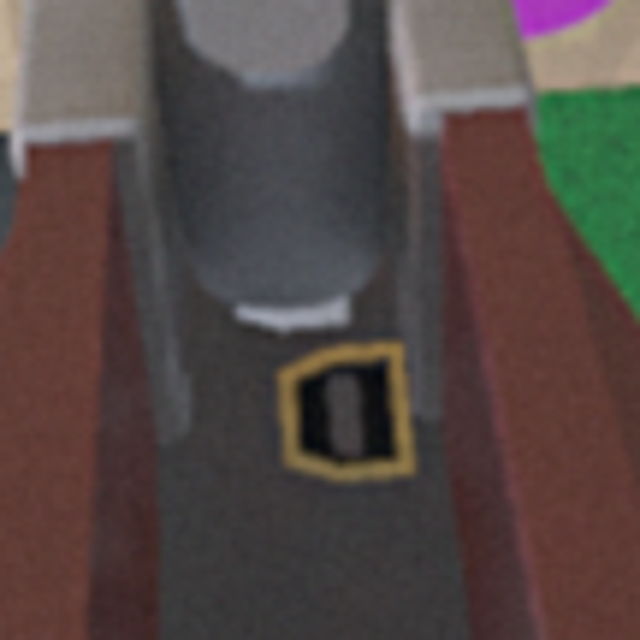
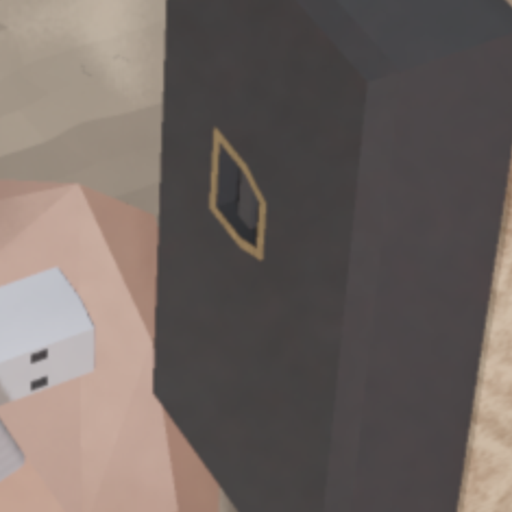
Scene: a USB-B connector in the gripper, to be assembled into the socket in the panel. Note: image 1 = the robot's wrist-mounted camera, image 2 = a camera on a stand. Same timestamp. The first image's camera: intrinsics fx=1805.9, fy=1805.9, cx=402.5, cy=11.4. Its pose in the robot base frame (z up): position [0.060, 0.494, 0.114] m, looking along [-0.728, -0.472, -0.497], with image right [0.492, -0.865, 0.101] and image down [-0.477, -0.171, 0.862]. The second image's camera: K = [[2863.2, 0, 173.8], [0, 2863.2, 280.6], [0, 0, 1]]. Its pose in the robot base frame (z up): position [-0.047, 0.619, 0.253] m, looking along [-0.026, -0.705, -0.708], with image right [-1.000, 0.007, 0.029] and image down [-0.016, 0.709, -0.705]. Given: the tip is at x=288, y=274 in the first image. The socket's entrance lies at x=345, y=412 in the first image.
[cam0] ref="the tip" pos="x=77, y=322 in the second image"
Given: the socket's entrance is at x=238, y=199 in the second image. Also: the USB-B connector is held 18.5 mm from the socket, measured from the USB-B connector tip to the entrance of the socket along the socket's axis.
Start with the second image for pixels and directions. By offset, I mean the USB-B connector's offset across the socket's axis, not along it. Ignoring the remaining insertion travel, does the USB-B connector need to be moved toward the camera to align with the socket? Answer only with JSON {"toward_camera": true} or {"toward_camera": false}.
{"toward_camera": true}

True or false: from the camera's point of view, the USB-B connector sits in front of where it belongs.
False

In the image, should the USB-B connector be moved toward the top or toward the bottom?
Top

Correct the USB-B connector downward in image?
No
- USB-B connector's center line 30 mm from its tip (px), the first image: x=273, y=70
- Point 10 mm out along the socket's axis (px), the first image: x=345, y=370
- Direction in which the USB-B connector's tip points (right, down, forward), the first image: [-0.03, 0.50, 0.86]
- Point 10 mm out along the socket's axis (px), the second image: x=142, y=233
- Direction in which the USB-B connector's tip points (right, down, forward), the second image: [0.88, -0.32, 0.35]
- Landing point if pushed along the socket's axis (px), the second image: x=255, y=257
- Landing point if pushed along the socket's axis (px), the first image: x=295, y=362
